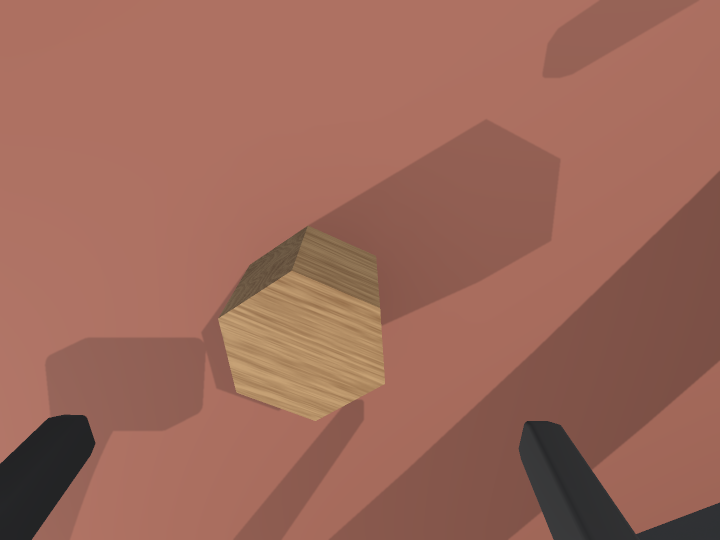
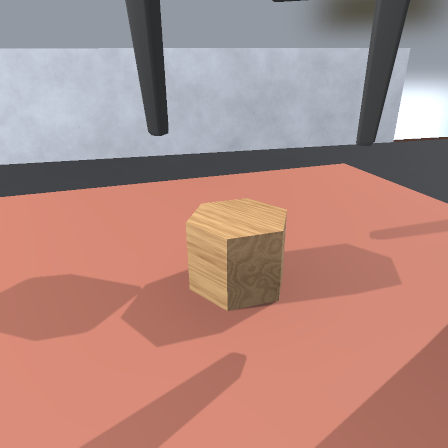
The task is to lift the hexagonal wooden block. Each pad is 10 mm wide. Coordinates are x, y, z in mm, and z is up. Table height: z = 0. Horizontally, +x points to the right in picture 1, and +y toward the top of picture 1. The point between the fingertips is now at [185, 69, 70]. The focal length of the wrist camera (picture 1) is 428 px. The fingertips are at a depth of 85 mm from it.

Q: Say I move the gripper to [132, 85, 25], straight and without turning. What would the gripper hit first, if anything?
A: The hexagonal wooden block

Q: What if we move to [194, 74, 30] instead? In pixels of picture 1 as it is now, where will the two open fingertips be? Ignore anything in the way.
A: [200, 308] and [506, 312]

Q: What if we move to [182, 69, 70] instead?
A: [77, 430] and [506, 436]

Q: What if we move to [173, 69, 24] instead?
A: [140, 312] and [427, 316]
